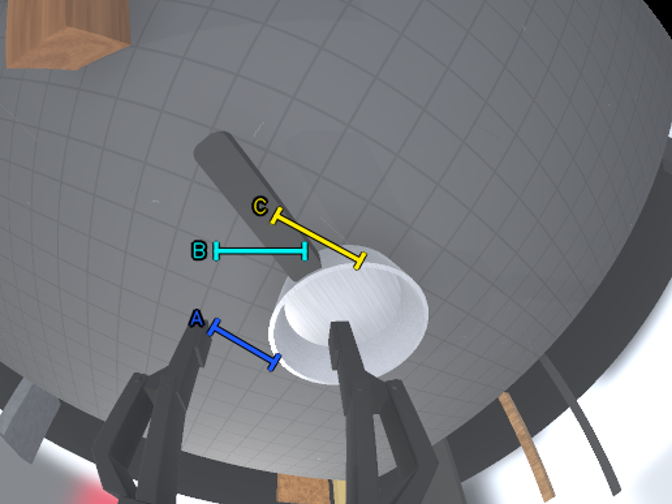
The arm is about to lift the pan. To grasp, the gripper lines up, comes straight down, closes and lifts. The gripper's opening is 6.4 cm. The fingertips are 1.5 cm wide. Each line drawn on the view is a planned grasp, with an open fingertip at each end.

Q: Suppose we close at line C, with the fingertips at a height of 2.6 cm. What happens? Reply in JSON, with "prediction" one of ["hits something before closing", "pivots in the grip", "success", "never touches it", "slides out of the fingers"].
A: {"prediction": "hits something before closing"}
